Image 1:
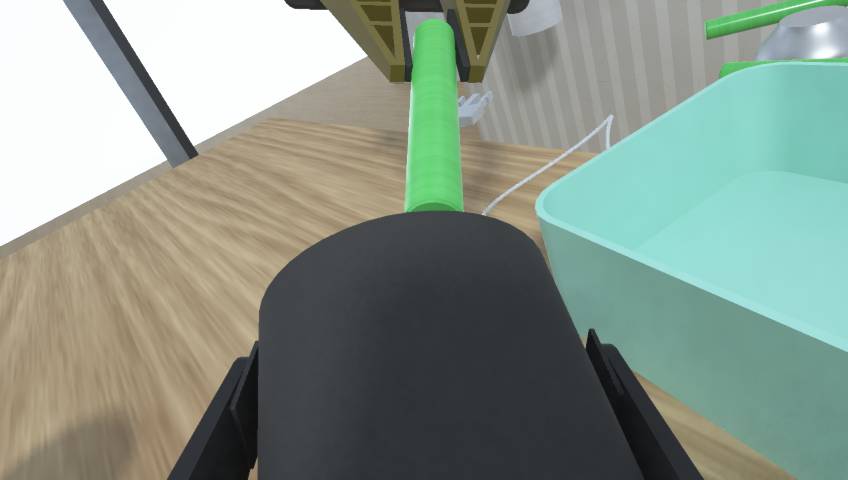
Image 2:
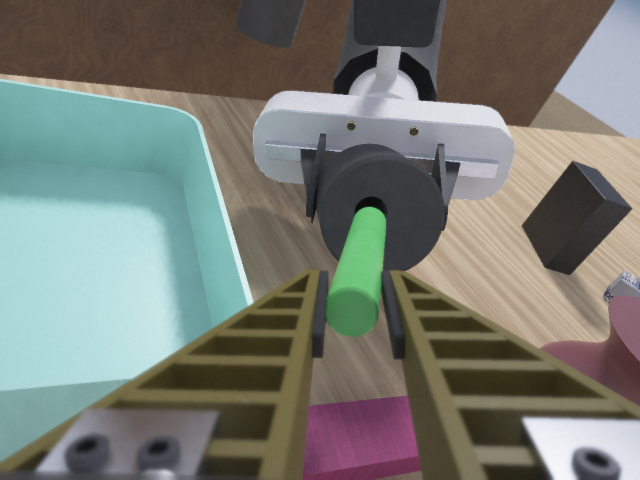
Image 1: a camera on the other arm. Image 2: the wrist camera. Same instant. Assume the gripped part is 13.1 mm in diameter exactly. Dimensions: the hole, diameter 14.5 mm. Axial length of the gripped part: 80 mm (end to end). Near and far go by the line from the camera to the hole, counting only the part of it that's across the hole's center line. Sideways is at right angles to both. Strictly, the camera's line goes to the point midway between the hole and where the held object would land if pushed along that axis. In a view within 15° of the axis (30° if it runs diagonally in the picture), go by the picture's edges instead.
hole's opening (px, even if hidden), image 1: [435, 291]
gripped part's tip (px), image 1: [433, 222]
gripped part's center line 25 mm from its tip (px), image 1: [433, 148]
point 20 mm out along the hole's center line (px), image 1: [416, 217]
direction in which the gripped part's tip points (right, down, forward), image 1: [-0.01, 0.75, -0.66]
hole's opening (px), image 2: [370, 212]
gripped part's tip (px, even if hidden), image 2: [369, 222]
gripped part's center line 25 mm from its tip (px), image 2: [365, 241]
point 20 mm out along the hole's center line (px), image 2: [379, 225]
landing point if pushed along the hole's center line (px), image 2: [363, 211]
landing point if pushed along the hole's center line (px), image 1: [452, 287]

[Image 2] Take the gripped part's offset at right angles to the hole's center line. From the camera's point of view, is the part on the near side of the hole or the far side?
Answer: The near side.

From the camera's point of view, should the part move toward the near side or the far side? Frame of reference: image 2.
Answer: Toward the far side.

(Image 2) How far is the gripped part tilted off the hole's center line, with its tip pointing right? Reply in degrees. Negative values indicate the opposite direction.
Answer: +10

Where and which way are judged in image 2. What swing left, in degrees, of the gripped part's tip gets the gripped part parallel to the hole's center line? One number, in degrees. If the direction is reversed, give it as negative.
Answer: +10

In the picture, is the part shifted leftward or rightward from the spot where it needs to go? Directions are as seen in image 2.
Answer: It's shifted leftward.

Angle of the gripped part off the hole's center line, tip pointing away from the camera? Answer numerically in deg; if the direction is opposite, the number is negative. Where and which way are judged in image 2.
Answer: +7

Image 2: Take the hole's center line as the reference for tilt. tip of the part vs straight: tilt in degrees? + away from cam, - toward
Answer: +7°

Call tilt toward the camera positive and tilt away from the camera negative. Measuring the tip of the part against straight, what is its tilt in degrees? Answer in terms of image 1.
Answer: +3°

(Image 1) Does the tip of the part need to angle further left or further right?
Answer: Further right

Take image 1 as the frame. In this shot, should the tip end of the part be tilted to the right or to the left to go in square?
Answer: It should be tilted to the right.
